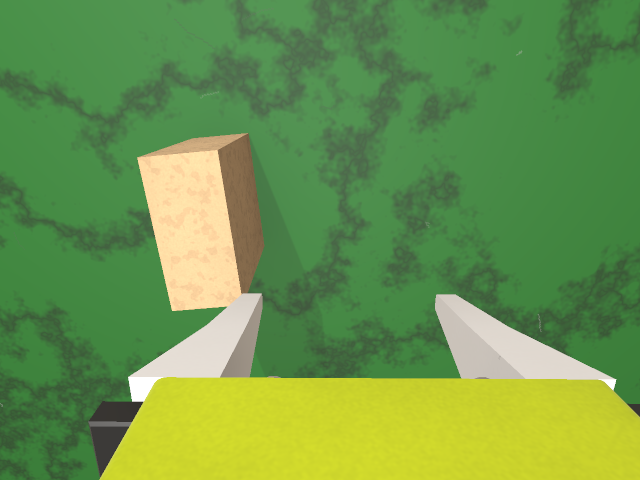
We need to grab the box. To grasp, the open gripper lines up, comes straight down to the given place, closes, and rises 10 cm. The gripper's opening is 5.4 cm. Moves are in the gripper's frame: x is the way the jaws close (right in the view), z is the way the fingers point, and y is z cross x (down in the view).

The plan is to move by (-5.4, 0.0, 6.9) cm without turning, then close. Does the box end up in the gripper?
Yes.

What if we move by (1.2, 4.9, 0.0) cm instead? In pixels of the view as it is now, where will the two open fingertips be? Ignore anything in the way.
(302, 425) and (457, 426)

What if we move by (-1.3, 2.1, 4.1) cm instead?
(244, 299) and (373, 300)

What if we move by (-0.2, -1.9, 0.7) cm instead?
(257, 233) and (429, 234)

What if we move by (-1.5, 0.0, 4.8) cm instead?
(239, 247) and (368, 248)

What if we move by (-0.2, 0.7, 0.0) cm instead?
(257, 320) and (427, 321)

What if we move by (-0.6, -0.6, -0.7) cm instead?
(238, 291) and (423, 292)

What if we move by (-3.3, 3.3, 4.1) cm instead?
(199, 326) and (325, 327)

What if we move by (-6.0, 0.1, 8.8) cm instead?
(166, 221) and (272, 222)
